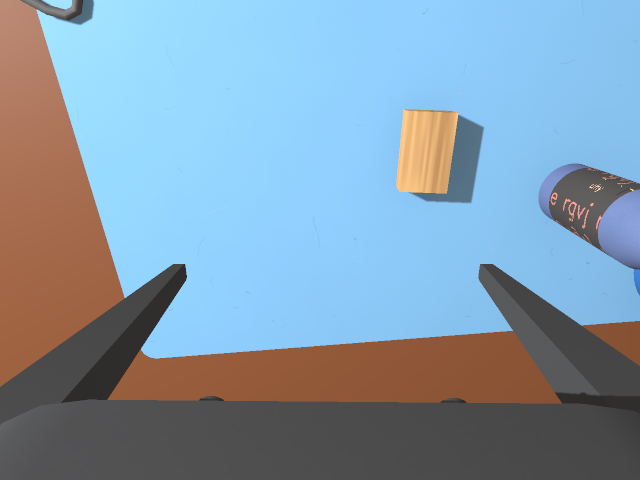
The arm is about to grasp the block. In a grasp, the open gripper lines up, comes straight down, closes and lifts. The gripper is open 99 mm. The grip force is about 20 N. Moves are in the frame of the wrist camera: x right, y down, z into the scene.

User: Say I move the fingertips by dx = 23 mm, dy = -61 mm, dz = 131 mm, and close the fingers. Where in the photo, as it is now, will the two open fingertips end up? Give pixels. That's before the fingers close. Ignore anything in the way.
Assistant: [284, 162] and [438, 161]

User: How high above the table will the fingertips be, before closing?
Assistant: 5 mm

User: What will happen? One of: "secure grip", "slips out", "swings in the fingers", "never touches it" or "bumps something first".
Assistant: bumps something first

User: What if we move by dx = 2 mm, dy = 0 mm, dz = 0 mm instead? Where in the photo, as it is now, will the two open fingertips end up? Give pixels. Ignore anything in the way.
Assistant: [191, 270] and [484, 270]

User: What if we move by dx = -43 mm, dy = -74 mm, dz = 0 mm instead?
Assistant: [59, 53] and [351, 49]
